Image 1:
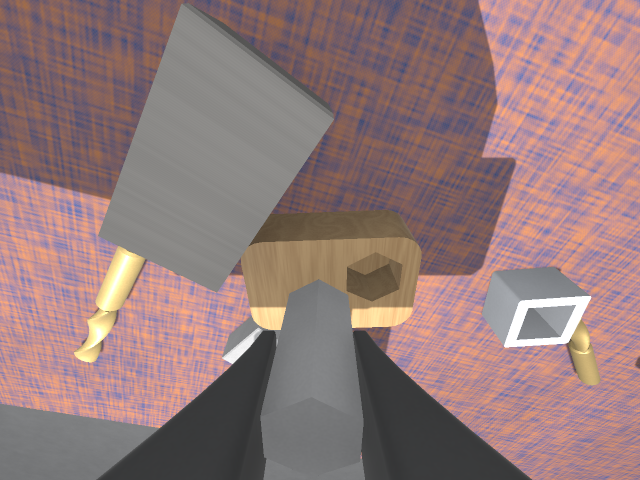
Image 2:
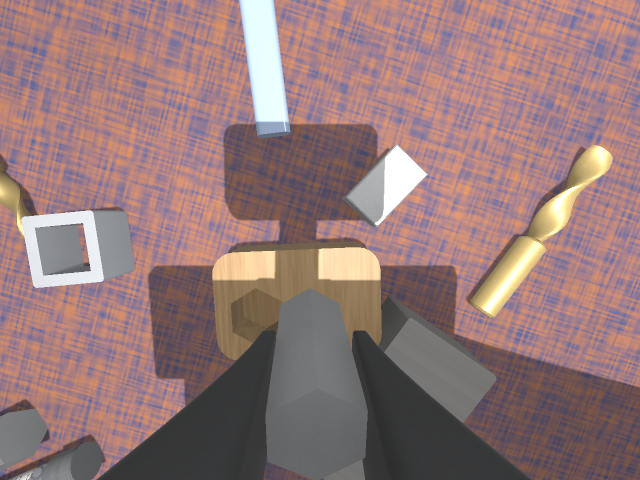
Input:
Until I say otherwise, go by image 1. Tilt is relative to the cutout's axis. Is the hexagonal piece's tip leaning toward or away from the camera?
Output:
It's leaning away from the camera.

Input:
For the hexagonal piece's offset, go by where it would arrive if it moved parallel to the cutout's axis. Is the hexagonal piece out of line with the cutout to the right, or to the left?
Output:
left

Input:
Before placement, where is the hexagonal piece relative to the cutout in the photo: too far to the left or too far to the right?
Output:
It's too far to the left.

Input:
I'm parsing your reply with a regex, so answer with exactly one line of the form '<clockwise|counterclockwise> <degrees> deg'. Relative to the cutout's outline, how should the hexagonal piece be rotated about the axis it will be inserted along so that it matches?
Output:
counterclockwise 2 deg
